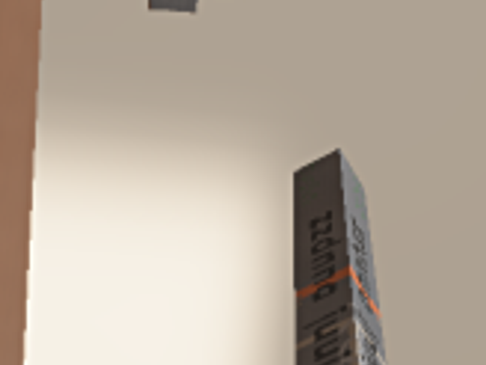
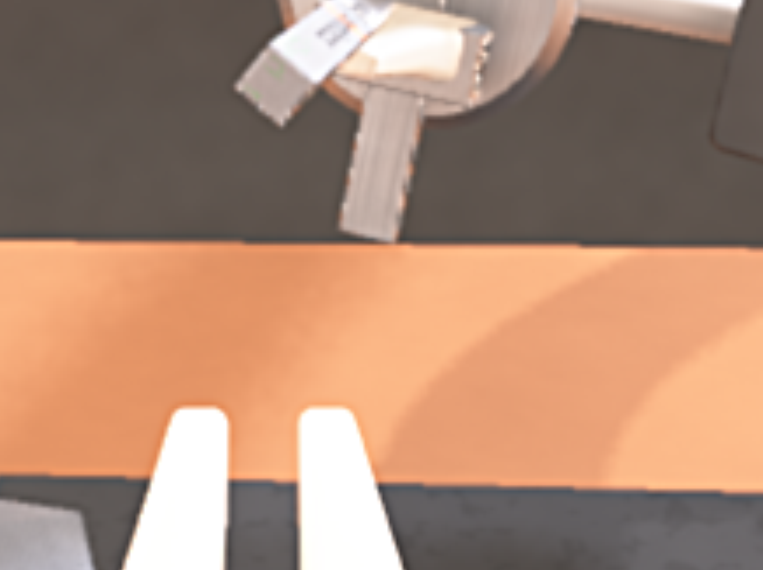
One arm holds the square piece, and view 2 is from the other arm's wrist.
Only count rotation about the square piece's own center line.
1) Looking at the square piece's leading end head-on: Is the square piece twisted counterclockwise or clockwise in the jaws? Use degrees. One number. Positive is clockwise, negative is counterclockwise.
28.8
